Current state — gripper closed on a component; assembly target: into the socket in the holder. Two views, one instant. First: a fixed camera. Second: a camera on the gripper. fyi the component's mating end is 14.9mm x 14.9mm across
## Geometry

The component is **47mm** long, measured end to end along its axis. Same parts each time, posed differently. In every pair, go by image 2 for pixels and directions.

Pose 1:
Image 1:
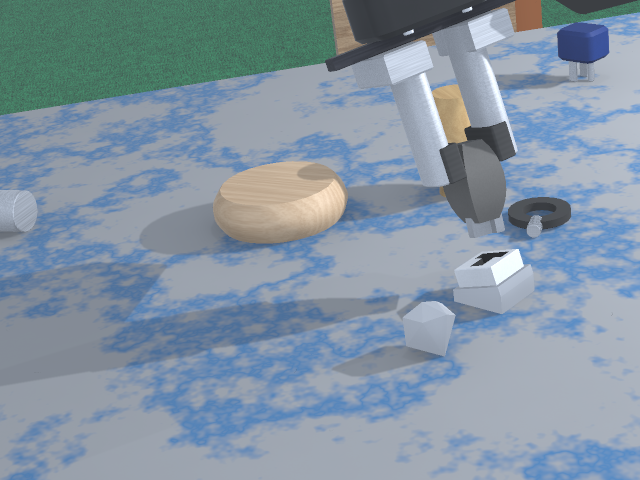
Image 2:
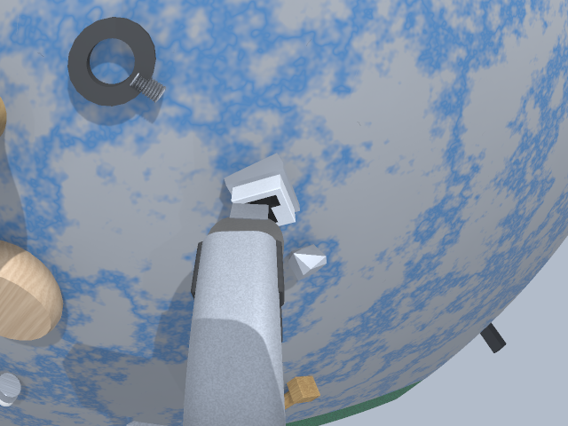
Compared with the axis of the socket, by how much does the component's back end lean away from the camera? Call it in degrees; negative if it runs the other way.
-8

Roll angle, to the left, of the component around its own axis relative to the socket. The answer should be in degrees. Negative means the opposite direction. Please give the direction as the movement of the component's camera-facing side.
-22
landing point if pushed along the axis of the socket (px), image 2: [251, 201]
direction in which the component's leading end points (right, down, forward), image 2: [0.00, -0.61, 0.79]

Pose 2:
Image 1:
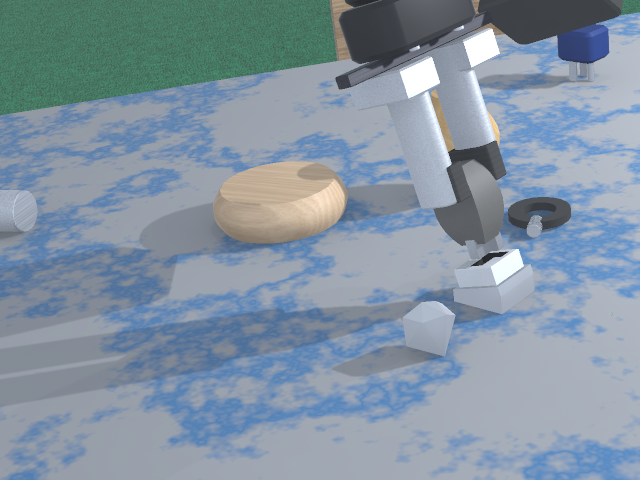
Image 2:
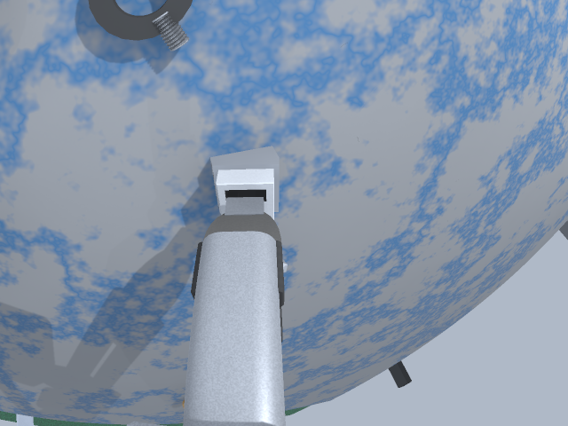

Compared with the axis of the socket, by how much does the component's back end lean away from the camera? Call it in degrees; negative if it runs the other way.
0

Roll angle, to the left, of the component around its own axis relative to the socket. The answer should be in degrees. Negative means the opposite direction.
0
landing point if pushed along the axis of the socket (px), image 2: [246, 204]
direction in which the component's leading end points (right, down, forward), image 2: [-0.05, -0.71, 0.70]

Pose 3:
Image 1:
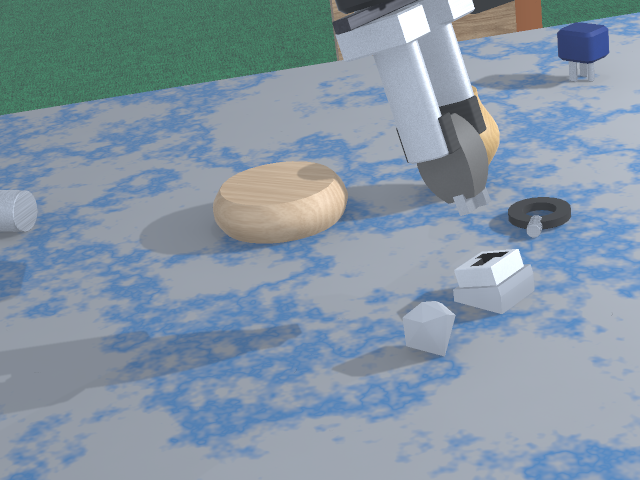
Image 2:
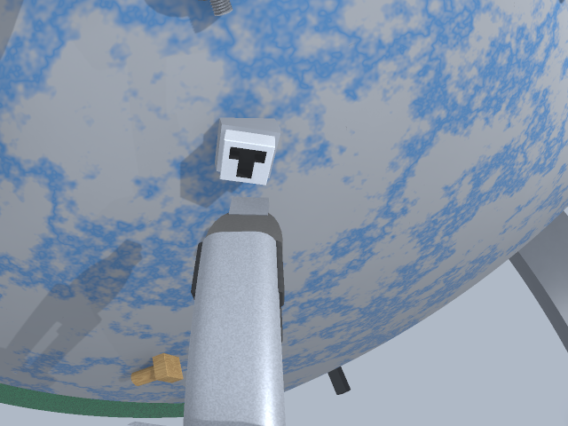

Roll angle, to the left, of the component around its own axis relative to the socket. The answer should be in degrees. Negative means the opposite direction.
11
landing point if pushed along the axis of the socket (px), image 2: [253, 170]
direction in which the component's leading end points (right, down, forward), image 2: [0.02, -0.71, 0.71]

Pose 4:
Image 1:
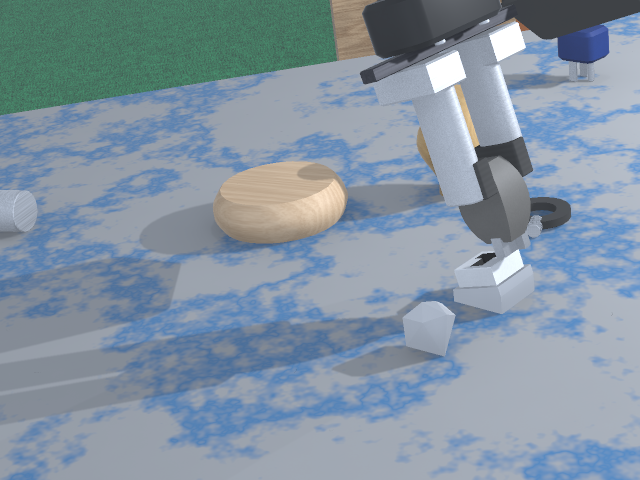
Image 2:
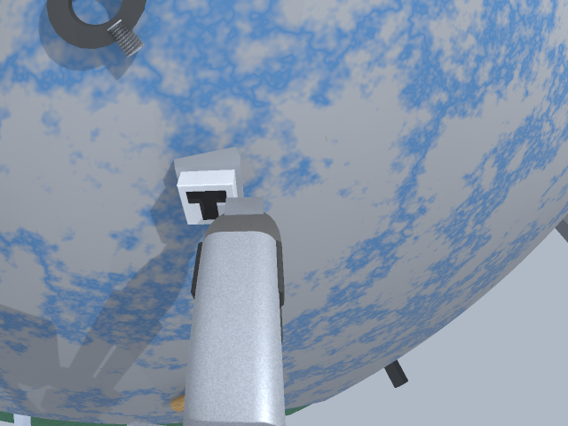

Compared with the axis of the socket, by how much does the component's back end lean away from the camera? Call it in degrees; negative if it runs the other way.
0

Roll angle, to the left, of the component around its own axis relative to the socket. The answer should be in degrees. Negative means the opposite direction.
0
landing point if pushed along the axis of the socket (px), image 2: [246, 205]
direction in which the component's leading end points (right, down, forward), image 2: [-0.05, -0.71, 0.70]

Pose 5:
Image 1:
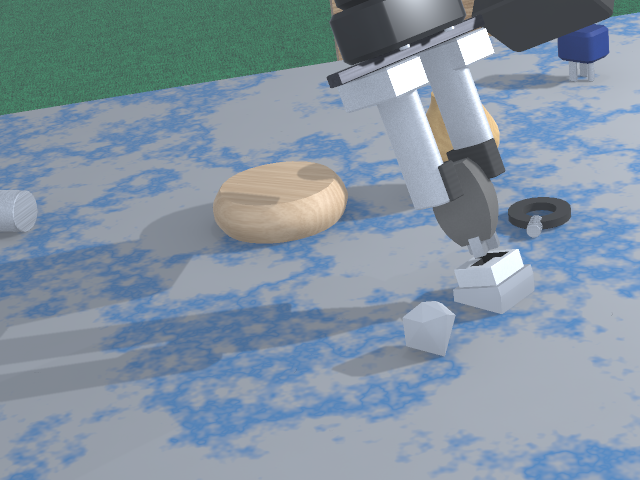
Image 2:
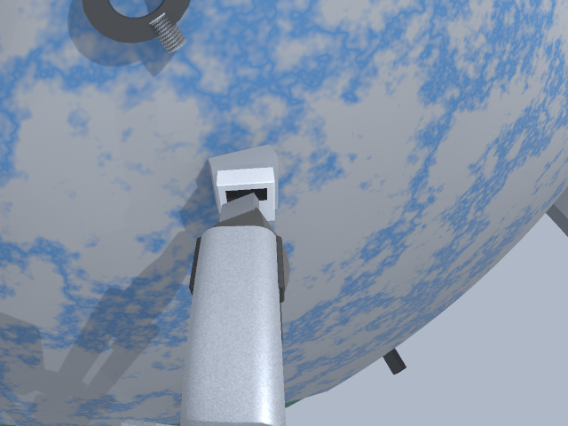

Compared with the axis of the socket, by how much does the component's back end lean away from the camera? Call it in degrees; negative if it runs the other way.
-1

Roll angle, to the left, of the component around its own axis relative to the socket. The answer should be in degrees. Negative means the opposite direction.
25
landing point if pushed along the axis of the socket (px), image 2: [246, 204]
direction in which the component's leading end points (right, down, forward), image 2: [-0.05, -0.71, 0.70]

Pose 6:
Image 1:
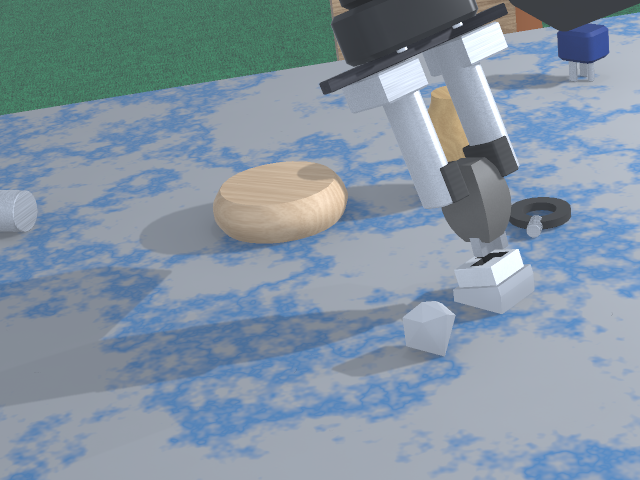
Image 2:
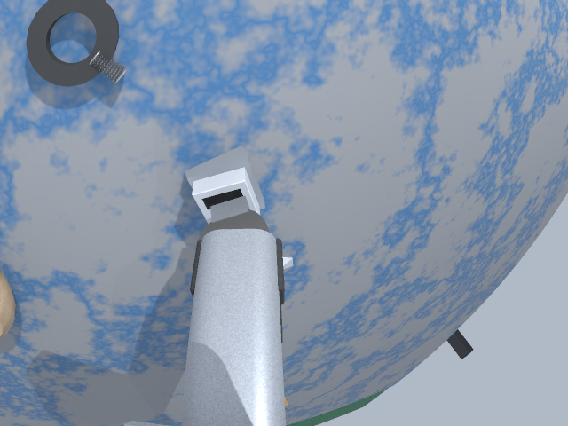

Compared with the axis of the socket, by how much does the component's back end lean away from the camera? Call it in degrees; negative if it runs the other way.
-2

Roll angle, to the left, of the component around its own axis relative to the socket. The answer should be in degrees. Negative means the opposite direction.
-1
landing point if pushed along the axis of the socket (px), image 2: [233, 206]
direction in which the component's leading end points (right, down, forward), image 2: [-0.22, -0.66, 0.72]
